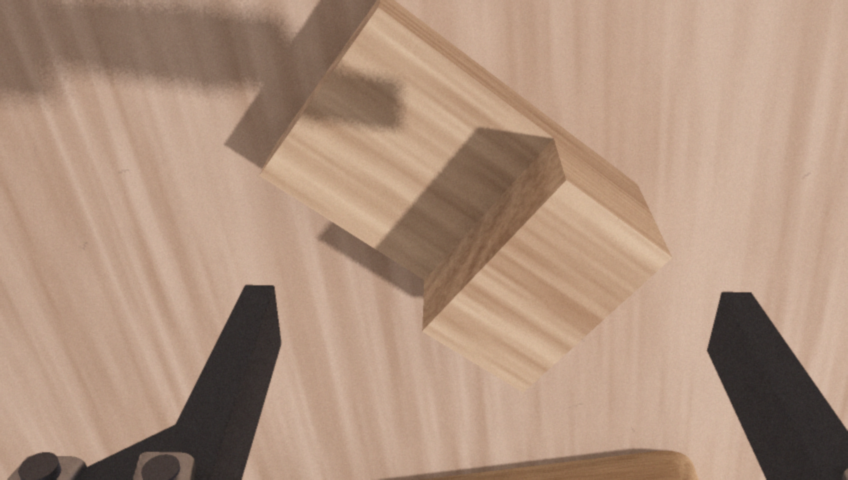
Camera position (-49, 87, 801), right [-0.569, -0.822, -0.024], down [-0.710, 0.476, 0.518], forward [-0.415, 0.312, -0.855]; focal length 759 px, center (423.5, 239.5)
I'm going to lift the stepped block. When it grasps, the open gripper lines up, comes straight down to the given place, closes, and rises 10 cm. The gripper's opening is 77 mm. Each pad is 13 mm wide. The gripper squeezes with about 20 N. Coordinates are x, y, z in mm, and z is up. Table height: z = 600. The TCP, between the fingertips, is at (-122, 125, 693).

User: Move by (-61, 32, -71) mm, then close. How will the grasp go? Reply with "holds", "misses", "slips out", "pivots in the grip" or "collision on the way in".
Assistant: slips out

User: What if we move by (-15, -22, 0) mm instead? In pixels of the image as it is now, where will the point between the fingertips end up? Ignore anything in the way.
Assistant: (646, 319)

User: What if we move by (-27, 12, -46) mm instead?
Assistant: (501, 298)

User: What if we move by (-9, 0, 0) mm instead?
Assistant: (519, 350)

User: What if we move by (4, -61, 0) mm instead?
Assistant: (830, 120)
